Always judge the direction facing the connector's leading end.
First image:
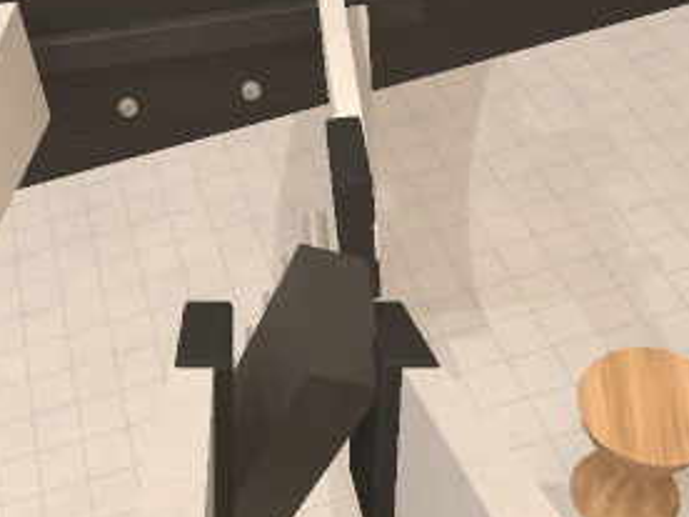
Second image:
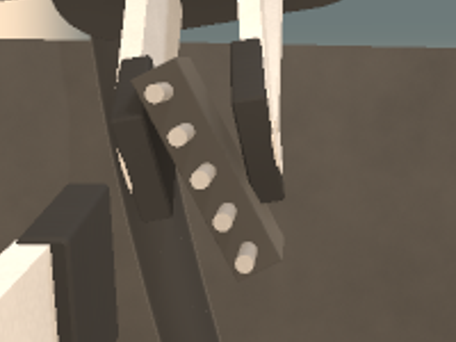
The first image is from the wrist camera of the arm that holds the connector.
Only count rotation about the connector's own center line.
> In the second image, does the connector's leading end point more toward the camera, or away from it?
toward

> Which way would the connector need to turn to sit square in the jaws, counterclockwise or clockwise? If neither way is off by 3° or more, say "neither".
clockwise
